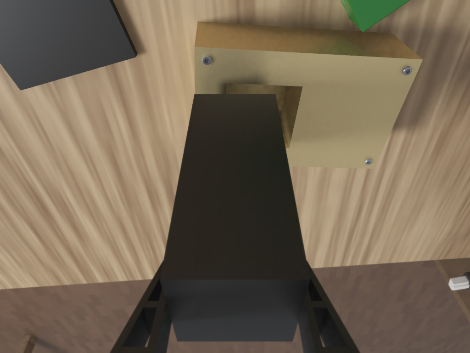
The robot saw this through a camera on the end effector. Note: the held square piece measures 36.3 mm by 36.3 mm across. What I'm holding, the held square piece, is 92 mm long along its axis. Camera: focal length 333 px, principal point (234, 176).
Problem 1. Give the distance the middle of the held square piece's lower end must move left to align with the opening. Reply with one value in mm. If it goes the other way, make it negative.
-13

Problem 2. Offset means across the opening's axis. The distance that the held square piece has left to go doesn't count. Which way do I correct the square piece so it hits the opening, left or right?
right

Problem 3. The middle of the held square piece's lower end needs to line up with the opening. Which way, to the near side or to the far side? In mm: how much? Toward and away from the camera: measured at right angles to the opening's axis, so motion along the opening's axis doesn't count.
Far side, 3 mm

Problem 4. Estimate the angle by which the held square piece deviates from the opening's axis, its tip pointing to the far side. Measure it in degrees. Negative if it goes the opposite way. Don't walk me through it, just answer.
0

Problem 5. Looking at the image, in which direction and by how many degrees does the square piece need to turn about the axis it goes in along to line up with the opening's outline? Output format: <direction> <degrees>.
clockwise 4

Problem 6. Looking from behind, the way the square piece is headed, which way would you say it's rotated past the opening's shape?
Counterclockwise.

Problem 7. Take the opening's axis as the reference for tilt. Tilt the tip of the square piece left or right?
Left

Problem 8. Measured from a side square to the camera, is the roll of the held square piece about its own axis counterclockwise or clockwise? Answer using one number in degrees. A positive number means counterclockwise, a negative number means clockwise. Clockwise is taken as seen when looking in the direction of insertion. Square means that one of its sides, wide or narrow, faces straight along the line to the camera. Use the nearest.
0
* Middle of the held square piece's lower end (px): (235, 128)
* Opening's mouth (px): (260, 118)
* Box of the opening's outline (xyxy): [222, 82, 302, 148]
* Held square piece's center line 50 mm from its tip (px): (235, 203)
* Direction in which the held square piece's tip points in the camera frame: [0.00, -0.67, 0.74]
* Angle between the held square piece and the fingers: 11 deg
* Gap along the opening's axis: 10 mm
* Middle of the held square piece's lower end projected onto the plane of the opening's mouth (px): (234, 116)
